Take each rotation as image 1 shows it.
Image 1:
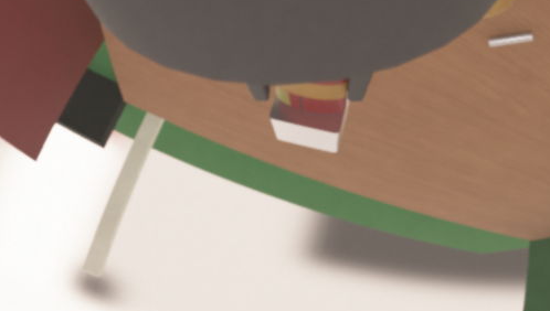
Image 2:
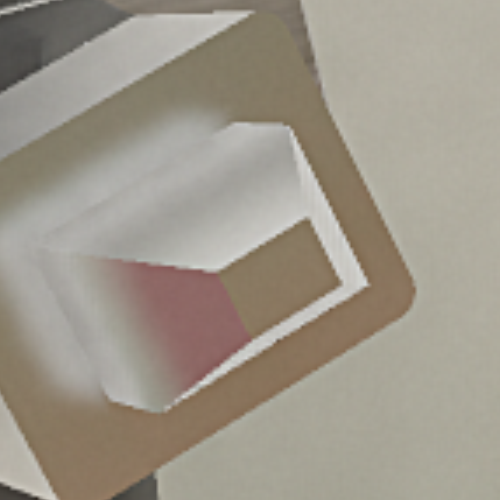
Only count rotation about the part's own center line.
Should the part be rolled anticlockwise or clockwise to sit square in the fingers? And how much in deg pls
Anticlockwise, 14°
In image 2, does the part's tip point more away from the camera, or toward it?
Toward
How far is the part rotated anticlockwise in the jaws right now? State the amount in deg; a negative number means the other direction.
-14
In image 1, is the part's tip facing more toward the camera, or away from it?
Away
